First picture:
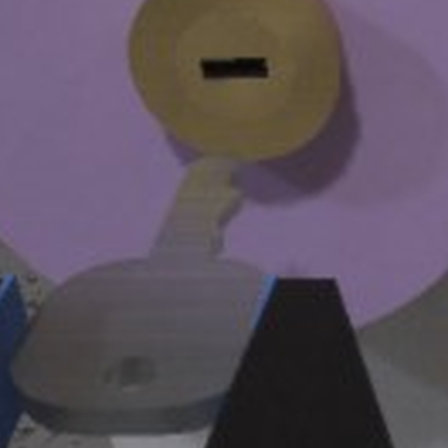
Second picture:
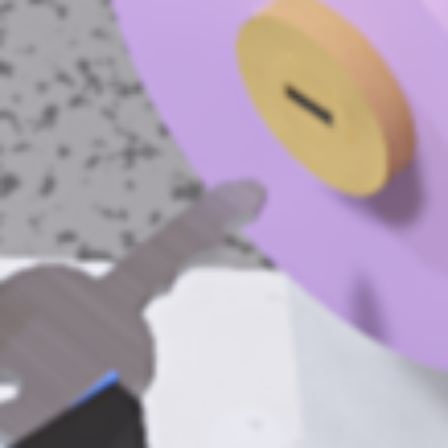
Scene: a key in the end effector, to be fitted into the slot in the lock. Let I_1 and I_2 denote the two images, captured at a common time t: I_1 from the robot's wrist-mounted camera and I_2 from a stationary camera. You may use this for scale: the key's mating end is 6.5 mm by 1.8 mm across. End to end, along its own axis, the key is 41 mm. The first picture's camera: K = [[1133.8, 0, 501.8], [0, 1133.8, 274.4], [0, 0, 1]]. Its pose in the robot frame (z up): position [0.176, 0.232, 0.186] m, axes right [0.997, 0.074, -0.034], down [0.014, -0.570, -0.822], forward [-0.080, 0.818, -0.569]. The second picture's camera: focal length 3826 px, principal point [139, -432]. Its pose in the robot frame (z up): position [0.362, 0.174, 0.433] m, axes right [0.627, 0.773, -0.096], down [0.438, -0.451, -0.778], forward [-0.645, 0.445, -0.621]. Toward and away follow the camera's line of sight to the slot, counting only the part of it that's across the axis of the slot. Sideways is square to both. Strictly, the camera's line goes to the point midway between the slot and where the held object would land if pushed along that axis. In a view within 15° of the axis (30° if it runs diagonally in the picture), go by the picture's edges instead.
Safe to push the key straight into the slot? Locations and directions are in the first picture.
No. Move the key 3 mm to the left and 6 mm toward the viewer. Then guide it straight in.
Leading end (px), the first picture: [228, 158]
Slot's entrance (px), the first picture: [234, 68]
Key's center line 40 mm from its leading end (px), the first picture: [123, 413]
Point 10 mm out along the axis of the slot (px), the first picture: [215, 110]
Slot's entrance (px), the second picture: [309, 105]
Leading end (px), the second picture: [260, 188]
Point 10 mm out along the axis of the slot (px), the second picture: [242, 158]
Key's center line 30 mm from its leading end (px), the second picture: [51, 353]
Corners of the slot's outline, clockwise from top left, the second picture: [285, 81], [333, 114], [334, 129], [287, 97]
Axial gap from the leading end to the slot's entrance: 8 mm
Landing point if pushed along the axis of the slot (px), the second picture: [311, 147]
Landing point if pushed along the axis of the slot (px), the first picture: [241, 125]
